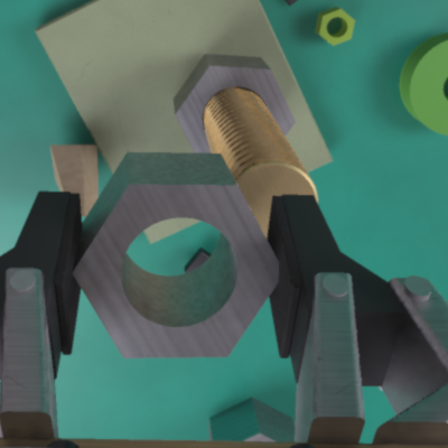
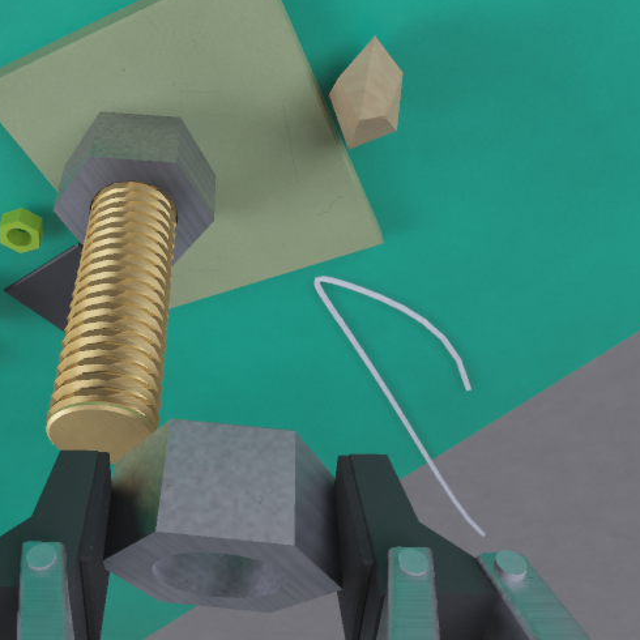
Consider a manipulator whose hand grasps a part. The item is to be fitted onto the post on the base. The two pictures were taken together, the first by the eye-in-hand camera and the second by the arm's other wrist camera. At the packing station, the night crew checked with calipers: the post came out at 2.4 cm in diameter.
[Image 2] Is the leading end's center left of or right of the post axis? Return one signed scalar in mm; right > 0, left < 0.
26.0
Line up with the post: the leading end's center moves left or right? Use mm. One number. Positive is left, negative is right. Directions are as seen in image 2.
26.0
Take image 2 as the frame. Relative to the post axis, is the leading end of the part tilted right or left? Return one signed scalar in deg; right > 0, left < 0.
3
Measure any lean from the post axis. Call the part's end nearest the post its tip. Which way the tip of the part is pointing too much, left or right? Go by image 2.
It points too much to the right.
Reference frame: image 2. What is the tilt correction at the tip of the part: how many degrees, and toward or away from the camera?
3° away from the camera
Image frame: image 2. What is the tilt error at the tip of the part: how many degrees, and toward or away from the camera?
3° toward the camera
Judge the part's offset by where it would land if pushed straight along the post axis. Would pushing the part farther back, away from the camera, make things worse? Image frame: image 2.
No
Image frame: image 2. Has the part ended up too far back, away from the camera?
No
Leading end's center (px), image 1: [170, 229]
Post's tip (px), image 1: [273, 205]
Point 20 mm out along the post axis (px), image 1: [291, 247]
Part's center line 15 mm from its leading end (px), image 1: [177, 260]
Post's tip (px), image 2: [101, 437]
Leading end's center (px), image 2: [226, 470]
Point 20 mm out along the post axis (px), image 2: [87, 531]
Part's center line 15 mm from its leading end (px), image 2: [221, 546]
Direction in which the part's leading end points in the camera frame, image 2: [0.09, -0.76, 0.64]
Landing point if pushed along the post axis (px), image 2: [227, 436]
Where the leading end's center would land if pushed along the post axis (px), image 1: [169, 213]
